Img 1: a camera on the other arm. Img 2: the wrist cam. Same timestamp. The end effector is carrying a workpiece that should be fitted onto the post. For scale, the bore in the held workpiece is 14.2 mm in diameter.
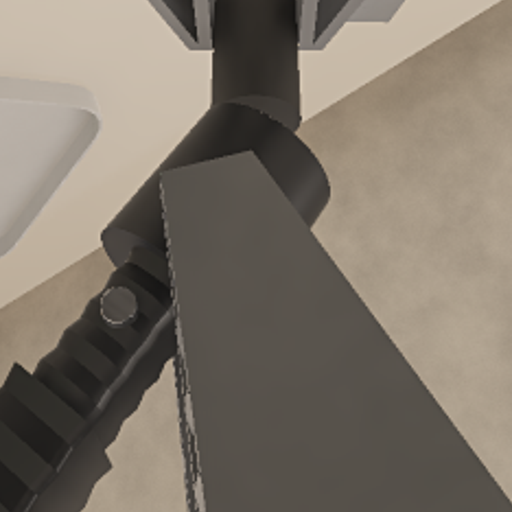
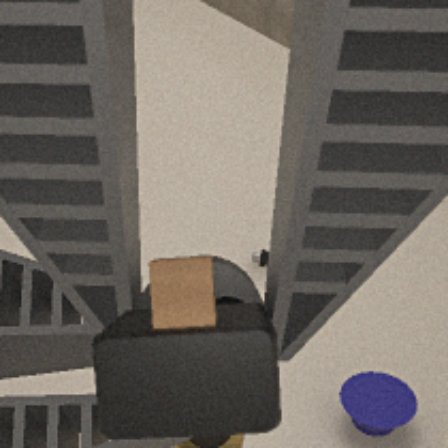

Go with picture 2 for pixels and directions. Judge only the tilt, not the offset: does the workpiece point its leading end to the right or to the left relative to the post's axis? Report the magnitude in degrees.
right, 1°
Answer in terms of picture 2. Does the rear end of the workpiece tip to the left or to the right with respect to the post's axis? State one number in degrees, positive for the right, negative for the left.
-1
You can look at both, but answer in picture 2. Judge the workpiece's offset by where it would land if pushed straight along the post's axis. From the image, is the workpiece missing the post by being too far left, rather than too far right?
Yes
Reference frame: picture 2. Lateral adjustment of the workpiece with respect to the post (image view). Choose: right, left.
Right
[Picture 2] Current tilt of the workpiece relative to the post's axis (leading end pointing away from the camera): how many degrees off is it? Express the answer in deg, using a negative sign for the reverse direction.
34
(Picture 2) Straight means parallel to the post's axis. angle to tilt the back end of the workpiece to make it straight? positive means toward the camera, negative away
-34°
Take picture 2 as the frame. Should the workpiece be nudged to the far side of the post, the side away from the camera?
No
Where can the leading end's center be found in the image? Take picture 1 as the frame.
[265, 157]
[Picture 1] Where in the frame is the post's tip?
[255, 120]
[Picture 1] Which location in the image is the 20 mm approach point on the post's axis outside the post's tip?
[255, 251]
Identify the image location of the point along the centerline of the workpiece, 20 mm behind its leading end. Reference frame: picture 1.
[179, 270]
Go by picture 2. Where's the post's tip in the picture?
[215, 334]
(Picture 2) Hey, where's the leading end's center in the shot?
[204, 311]
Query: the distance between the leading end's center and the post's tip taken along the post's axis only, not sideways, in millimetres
7.3 mm
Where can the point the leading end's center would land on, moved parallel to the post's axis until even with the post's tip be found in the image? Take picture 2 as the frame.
[203, 328]
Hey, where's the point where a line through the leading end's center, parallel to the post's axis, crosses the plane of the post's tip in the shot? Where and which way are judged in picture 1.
[264, 112]
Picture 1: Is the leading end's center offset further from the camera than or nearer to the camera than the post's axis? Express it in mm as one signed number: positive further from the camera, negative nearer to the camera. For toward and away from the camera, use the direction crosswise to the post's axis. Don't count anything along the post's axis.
-2.1
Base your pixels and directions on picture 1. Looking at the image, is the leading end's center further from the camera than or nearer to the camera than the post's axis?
nearer
